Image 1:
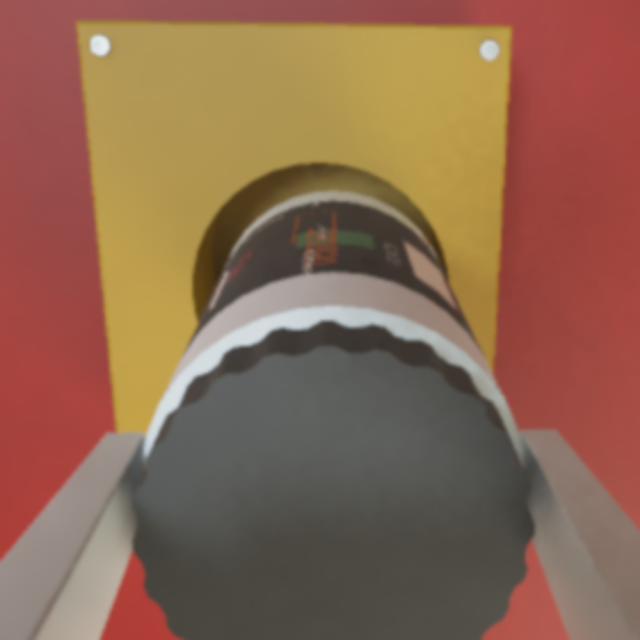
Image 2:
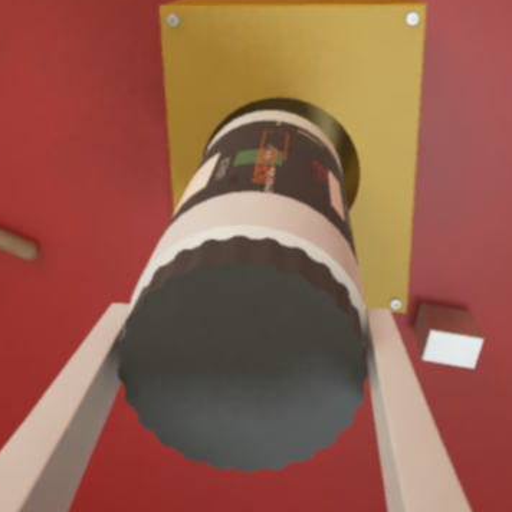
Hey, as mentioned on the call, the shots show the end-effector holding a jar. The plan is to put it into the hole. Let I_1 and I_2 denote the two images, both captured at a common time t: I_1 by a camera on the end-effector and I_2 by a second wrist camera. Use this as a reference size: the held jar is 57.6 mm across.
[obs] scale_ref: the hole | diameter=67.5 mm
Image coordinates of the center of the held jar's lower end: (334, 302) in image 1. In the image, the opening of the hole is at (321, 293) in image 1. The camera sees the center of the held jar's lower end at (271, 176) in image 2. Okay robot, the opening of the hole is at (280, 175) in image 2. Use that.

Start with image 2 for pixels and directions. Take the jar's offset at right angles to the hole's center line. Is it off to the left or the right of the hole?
left
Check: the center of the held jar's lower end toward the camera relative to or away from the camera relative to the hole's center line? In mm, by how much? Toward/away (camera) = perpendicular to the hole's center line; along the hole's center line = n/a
Toward, 0.7 mm
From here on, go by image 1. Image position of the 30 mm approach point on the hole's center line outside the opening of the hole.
(320, 325)
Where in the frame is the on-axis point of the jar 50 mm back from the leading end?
(334, 363)
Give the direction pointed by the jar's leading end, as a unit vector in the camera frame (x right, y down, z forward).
[-0.05, -0.36, 0.93]
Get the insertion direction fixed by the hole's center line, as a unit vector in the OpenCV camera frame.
[-0.05, -0.36, 0.93]
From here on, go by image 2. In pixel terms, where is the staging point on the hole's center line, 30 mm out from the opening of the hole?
(277, 202)
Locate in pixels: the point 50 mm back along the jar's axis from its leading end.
(264, 227)
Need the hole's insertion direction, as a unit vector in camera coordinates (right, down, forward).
[0.05, -0.31, 0.95]
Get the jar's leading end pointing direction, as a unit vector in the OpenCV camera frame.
[0.05, -0.32, 0.95]
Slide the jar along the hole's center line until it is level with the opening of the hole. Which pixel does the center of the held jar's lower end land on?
(272, 173)
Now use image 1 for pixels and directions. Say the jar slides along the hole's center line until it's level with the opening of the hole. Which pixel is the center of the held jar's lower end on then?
(334, 298)
